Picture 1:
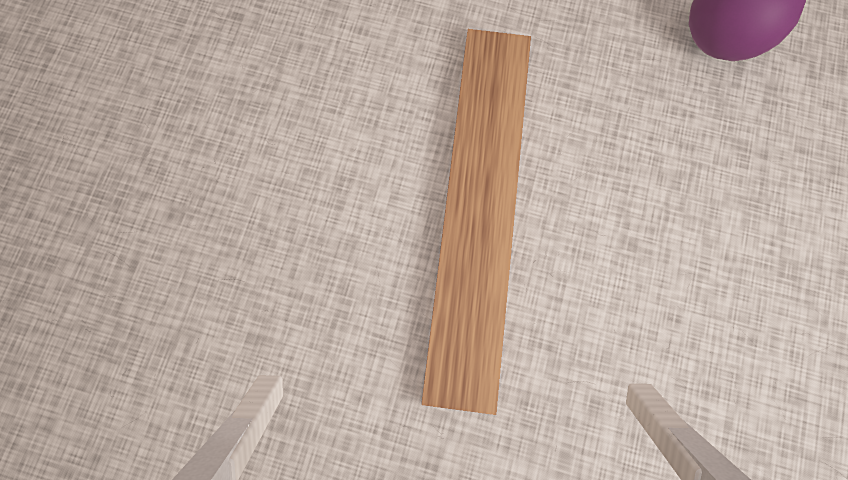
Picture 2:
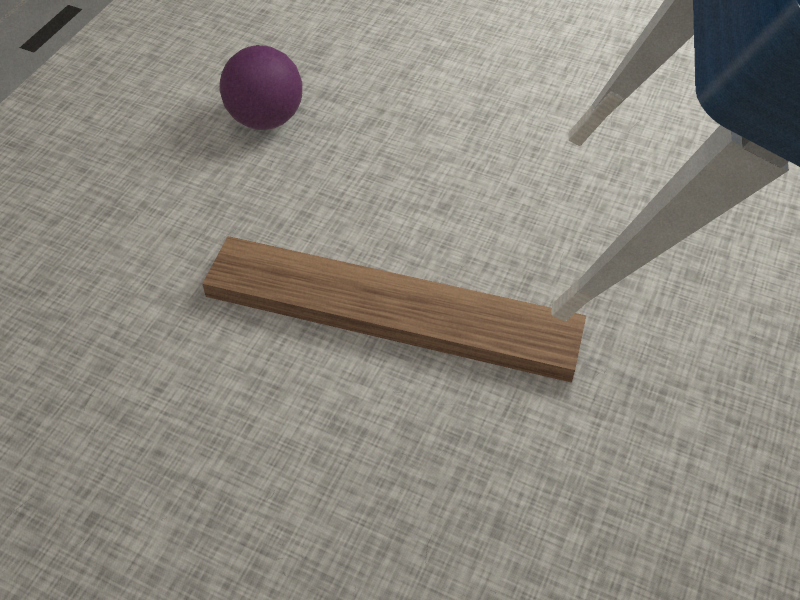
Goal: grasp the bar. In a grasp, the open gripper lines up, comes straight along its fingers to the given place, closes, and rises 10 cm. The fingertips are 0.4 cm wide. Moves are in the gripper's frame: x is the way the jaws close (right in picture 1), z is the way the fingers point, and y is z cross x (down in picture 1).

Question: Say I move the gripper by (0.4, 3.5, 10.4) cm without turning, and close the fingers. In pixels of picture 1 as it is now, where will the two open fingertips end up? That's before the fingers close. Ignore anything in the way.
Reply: (353, 339) and (541, 343)

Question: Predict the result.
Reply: It's held firmly, and lifts cleanly.

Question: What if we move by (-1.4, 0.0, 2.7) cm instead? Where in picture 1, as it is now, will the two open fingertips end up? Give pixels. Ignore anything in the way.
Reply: (265, 342) and (552, 349)

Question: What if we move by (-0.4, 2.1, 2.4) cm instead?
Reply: (295, 404) and (578, 410)

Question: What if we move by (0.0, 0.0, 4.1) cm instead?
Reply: (316, 325) and (579, 331)

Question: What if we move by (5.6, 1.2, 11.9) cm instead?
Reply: (454, 288) and (635, 293)
